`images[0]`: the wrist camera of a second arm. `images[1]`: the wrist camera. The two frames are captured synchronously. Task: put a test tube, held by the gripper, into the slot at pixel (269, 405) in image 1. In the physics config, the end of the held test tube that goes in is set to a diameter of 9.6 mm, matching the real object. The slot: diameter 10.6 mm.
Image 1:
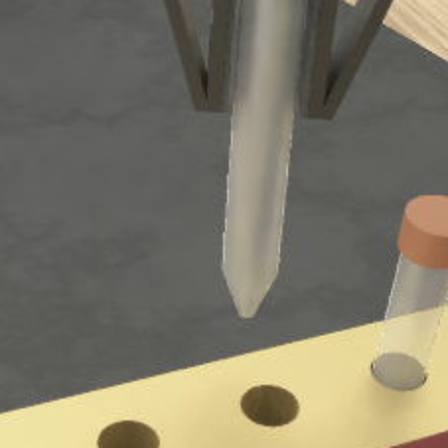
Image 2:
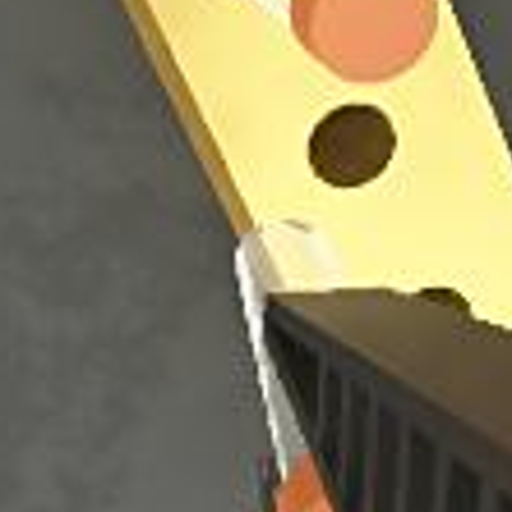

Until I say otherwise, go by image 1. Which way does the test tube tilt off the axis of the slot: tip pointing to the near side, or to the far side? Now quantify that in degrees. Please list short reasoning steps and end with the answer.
Tip at (246, 314)
50 mm back along its center line: (271, 18)
If it were straight, that would be at (277, 41)
The difference has a component of 28.6 px to the far side
At about 3.1 px/mm, that's 28.6 / 3.1 = 9.2 mm
Its back end leans asin(9.2 / 50) = 11° that way, so its tip points to the near side
So: Near side, 11°

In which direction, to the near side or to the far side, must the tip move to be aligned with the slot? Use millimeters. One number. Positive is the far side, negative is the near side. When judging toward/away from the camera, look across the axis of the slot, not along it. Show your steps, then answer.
Image 1: tip at (246, 314), slot at (269, 405)
Image 2: tip at (274, 229), slot at (351, 146)
Let g be the gap along the axis, d the offset away from image 1's camera, and s the offset to the right in image 1
s ≈ -6.3 mm
In image 1 it looks 15.4 mm out along the axis: 0.72 g + 0.7 d + 0.02 s = 15.4
In image 2 it looks 0.4 mm out along the axis: 0.46 g - 0.68 d - 0.56 s = 0.4
Solving: g = 10.3 mm, d = 11.6 mm
So: -11.6

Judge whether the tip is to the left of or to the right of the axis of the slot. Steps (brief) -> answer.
Tip at (246, 314), slot at (269, 405)
Gap along the axis ≈ 10.4 mm
Pushed straight in, it lands at (241, 357)
Its miss has a component of 34.8 px left
Scale that way ≈ 5.52 px/mm
Offset = 34.8 / 5.52 = 6.3 mm
So: Left

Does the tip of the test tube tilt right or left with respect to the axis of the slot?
Right
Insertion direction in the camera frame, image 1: [-0.07, 0.68, 0.73]
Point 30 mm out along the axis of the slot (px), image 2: (457, 243)
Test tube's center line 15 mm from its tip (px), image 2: (290, 286)
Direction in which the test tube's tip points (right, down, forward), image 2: [0.09, -0.39, 0.92]
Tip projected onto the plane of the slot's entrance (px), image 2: (247, 196)

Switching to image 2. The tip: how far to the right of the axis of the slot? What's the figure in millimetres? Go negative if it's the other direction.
-11.8

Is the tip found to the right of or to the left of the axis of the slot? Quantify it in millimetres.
Left, 11.8 mm
